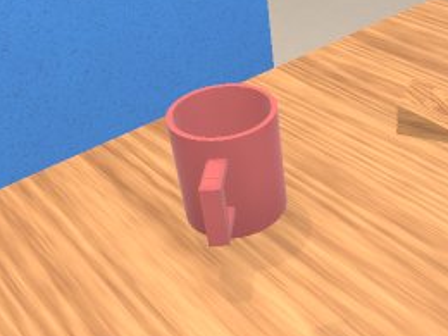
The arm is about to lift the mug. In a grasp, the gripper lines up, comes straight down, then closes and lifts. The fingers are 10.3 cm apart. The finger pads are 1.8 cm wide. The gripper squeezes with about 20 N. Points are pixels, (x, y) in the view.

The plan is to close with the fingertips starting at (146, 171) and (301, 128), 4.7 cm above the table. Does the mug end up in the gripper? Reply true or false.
true
